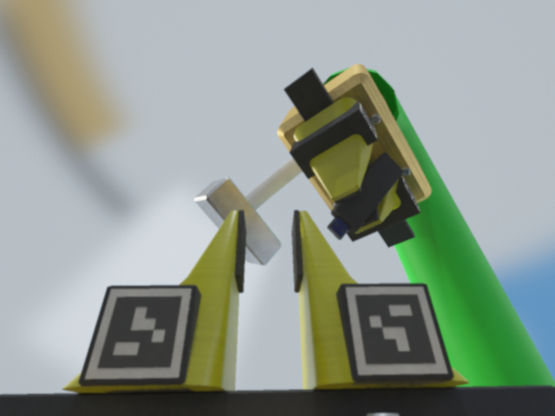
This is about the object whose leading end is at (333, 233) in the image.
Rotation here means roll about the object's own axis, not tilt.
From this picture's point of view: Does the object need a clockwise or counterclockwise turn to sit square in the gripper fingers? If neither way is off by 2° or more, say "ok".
Clockwise

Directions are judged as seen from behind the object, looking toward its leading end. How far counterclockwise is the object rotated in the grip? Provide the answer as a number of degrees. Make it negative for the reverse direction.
-17

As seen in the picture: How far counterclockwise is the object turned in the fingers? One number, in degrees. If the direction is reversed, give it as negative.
+17
